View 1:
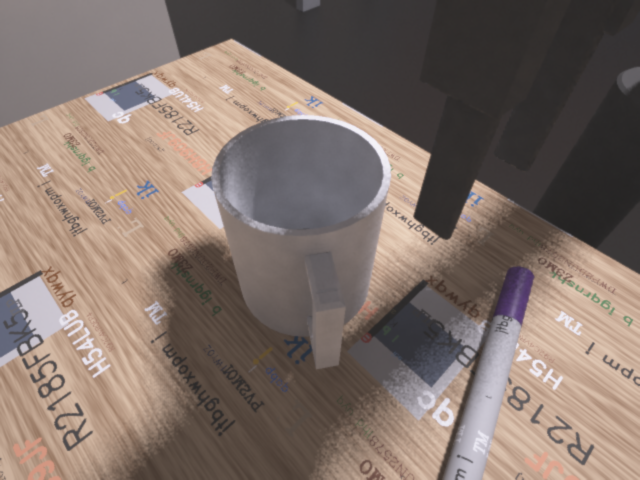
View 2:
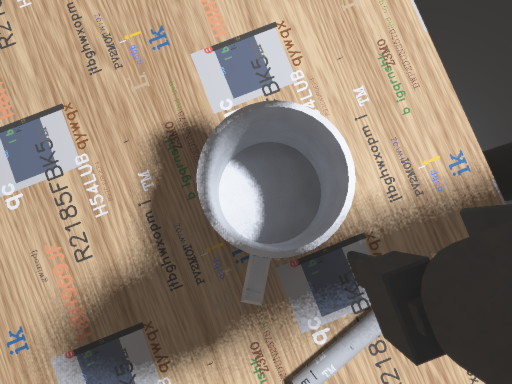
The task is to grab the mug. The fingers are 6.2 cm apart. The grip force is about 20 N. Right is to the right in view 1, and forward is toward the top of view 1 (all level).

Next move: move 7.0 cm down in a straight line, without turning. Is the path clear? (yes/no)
yes
